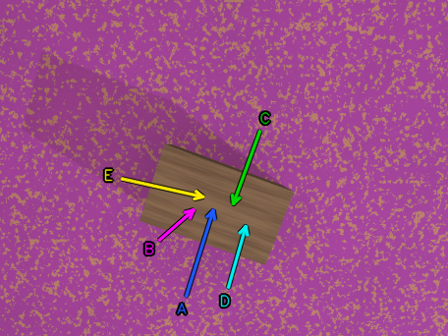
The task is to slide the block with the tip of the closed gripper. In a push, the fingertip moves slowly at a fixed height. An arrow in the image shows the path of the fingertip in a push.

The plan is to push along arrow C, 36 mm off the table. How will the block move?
It slides, and turns clockwise by about 20° (seen from above).
